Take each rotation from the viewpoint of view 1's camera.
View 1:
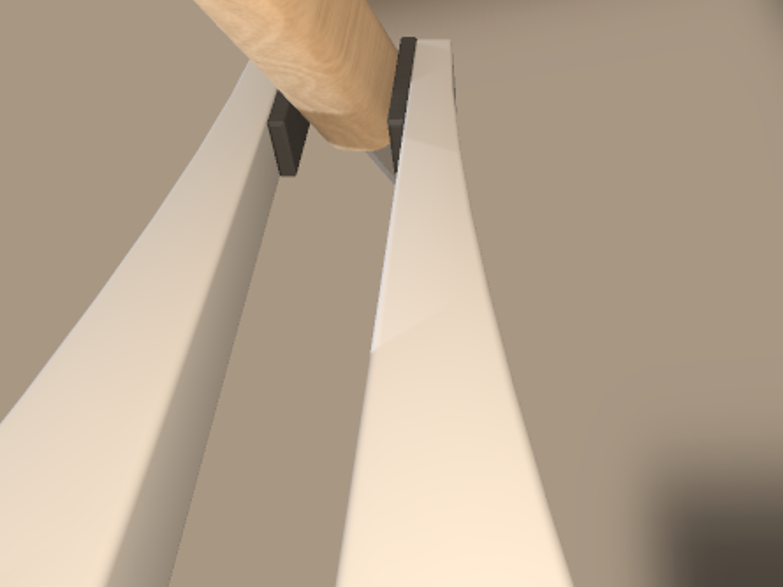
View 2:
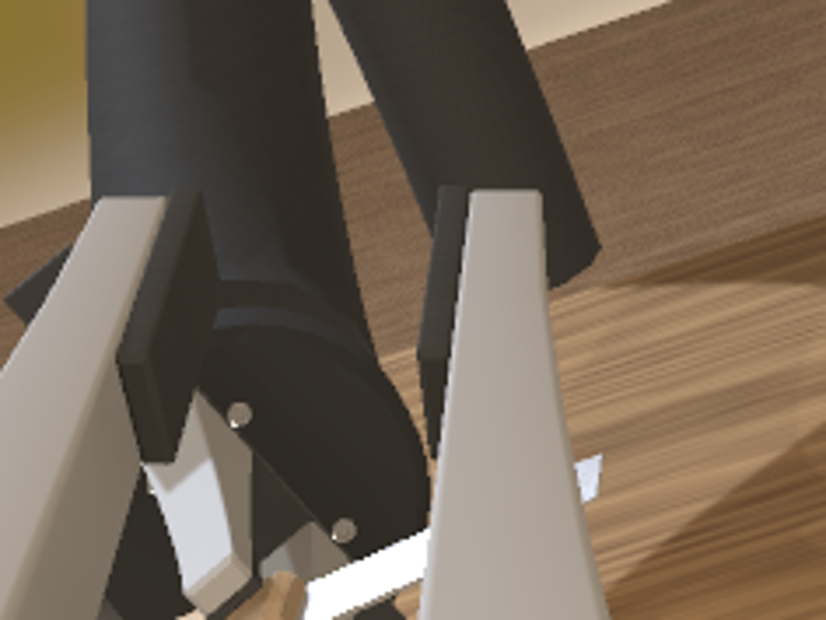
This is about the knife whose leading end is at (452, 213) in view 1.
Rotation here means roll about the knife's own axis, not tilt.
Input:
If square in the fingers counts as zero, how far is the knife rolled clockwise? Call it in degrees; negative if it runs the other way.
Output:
7
